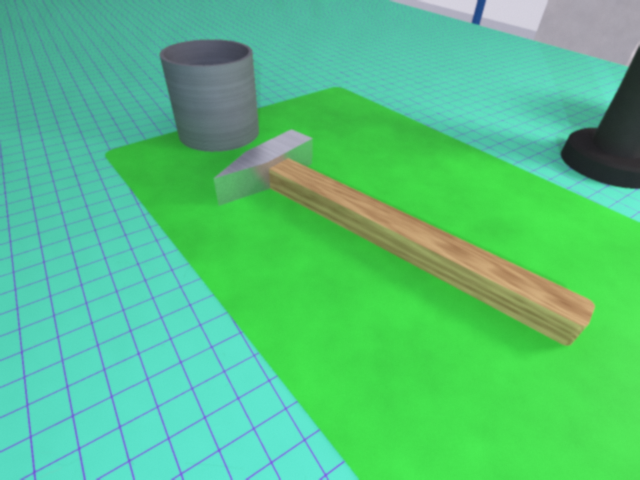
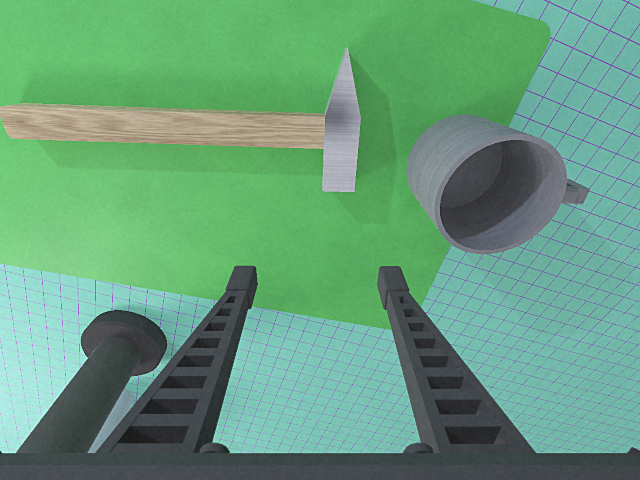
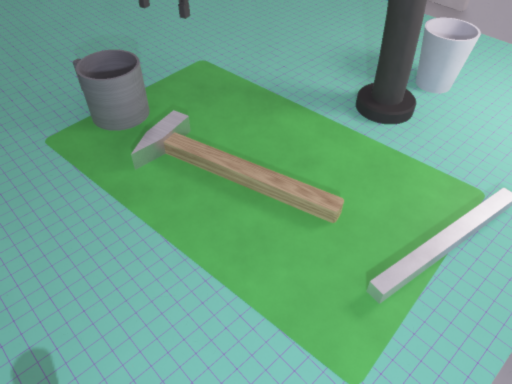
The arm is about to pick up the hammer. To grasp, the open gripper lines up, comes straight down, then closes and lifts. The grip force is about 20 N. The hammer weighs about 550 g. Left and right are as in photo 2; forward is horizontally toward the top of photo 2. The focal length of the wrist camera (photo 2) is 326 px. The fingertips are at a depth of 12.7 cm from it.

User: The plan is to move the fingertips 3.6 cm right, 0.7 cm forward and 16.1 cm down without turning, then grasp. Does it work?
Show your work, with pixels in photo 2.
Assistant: Open fingertips: (333, 153) and (391, 153)
Their height above the table: 2.2 cm
Way in: a finger hits the hammer at (331, 149).
Answer: No

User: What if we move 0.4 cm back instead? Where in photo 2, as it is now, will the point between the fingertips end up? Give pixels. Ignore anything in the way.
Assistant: (317, 284)

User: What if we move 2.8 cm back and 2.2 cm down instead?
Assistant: (317, 297)
